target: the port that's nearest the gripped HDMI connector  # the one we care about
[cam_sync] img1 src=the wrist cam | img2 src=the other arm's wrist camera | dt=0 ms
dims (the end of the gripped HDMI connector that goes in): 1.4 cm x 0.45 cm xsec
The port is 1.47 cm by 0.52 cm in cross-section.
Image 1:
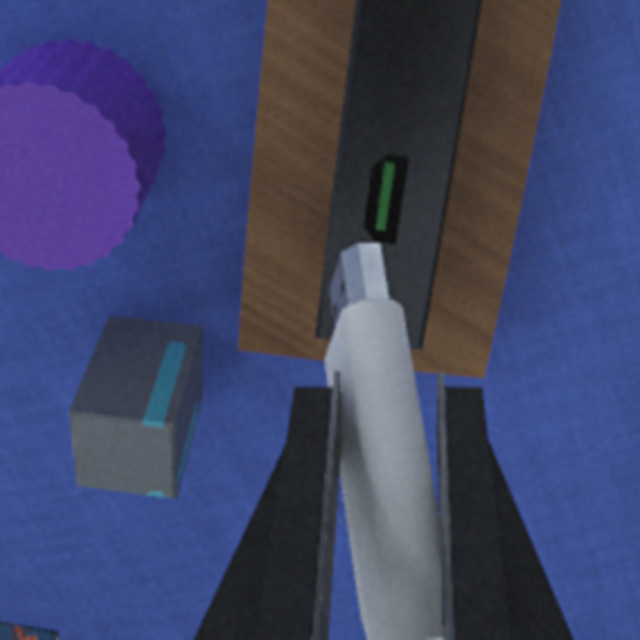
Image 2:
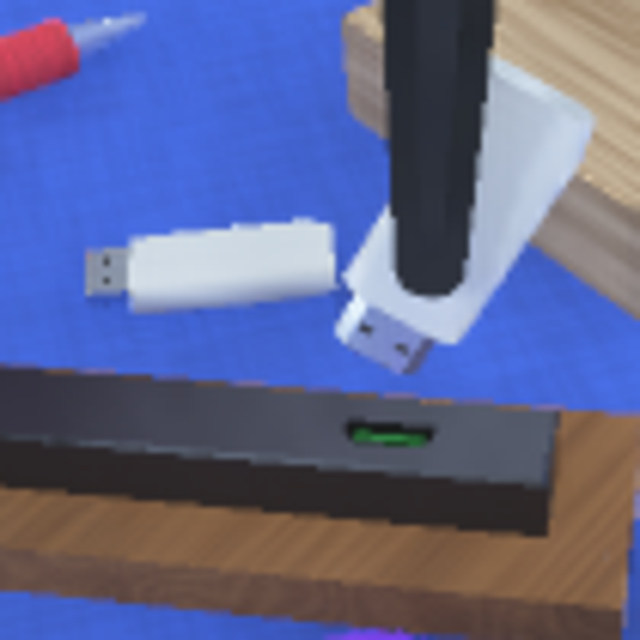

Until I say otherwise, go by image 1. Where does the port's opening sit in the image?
x=385, y=199
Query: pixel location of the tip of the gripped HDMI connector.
x=352, y=268
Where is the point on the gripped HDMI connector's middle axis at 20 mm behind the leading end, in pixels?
x=374, y=413
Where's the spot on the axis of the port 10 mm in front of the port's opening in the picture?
x=384, y=232
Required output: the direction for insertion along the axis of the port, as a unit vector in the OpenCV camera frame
[0.00, -0.35, 0.94]
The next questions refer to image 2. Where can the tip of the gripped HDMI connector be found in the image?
x=373, y=353
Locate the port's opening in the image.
x=388, y=434
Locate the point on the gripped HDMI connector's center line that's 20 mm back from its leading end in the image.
x=438, y=252
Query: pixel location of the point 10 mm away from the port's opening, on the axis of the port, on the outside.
x=384, y=389
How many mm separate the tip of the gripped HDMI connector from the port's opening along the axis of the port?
21.3 mm
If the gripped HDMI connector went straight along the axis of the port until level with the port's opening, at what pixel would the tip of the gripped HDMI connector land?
x=382, y=451
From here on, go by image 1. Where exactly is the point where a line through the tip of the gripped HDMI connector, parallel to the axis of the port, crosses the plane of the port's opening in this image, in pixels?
x=358, y=194
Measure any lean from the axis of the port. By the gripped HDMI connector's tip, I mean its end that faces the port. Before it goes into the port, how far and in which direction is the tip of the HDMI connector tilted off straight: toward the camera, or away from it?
31° toward the camera
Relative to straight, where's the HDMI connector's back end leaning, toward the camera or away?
It's leaning away from the camera.
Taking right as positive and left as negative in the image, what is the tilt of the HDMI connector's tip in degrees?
-11°
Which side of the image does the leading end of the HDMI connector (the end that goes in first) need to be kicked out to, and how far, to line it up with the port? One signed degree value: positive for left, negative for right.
-11°
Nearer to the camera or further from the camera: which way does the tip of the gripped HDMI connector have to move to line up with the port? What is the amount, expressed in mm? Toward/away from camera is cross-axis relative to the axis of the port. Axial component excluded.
0.6 mm further
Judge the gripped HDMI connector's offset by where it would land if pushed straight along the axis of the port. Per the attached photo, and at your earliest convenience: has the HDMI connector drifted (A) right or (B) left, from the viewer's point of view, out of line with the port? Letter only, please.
B
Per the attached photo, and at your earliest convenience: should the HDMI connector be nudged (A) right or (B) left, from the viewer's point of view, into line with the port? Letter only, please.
A
